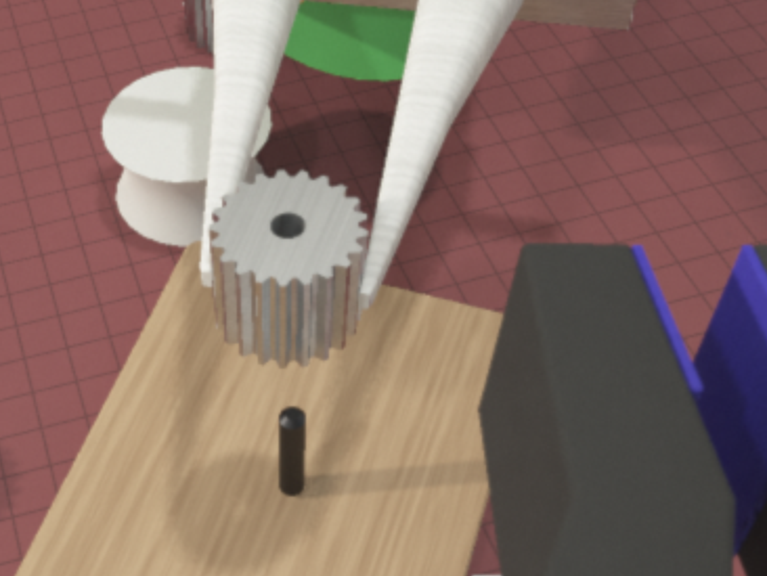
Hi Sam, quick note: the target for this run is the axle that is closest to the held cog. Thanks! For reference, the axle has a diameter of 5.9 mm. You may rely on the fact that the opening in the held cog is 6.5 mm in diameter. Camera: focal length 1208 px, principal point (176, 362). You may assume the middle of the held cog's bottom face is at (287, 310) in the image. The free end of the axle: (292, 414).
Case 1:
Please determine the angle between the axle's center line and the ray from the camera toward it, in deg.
35°

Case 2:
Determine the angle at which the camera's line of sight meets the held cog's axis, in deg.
40°

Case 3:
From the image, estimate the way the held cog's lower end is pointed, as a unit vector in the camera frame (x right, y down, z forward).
[0.07, 0.61, 0.79]

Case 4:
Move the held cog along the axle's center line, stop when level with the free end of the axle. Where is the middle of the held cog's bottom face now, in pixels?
(286, 398)

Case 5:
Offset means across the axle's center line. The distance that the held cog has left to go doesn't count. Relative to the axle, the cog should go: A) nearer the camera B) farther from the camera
A

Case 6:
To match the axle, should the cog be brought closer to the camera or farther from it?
Closer

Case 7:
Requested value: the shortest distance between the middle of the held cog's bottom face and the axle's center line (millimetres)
4 mm
